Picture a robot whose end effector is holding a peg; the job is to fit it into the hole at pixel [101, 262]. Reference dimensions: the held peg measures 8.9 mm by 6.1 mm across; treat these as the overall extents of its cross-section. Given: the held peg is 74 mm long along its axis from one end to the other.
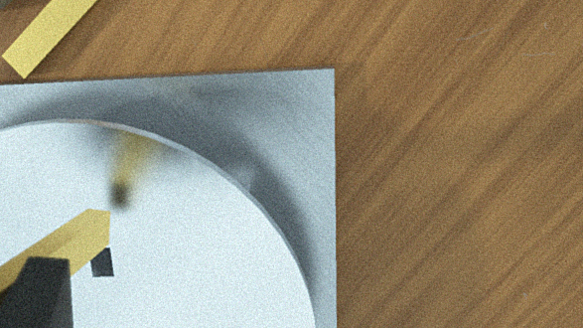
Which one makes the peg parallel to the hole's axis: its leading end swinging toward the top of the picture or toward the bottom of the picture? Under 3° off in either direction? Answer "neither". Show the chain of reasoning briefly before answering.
Leading end at [99, 225]
50 mm back along its center line: [8, 293]
If it were straight, that would be at [28, 325]
The difference has a component of 29.3 px toward the top of the picture
At about 4.54 px/mm, that's 29.3 / 4.54 = 6.5 mm
Its rear end leans asin(6.5 / 50) = 7° that way, so its leading end points toward the bottom of the picture
So: Up

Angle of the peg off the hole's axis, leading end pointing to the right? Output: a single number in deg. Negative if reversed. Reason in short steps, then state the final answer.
Leading end at [99, 225]
50 mm back along its center line: [8, 293]
If it were straight, that would be at [28, 325]
The difference has a component of 17.3 px to the left
At about 4.95 px/mm, that's 17.3 / 4.95 = 3.5 mm
Its rear end leans asin(3.5 / 50) = 4° that way, so its leading end points to the right
So: 4

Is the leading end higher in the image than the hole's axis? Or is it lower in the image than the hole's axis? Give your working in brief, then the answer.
Leading end at [99, 225], hole at [101, 262]
Gap along the axis ≈ 10.3 mm
Pushed straight in, it lands at [109, 211]
Its miss has a component of 52.1 px toward the top of the picture
Scale that way ≈ 3.29 px/mm
Offset = 52.1 / 3.29 = 15.8 mm
So: Higher

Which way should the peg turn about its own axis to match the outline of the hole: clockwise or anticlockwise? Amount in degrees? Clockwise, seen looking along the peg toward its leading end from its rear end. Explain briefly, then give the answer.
Across its leading end, its midline runs from [98, 240] to [99, 211]
Matched to the hole, that would run from [100, 240] to [98, 210]
So it's rolled about 8° clockwise
So: 8° anticlockwise

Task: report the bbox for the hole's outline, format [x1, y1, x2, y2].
[88, 247, 114, 277]

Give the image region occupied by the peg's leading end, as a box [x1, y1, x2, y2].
[89, 209, 109, 241]

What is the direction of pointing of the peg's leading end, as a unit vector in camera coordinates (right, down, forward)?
[0.20, -0.25, 0.95]

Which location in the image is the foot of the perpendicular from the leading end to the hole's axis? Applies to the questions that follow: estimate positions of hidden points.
[90, 279]

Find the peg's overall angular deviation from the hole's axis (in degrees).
8
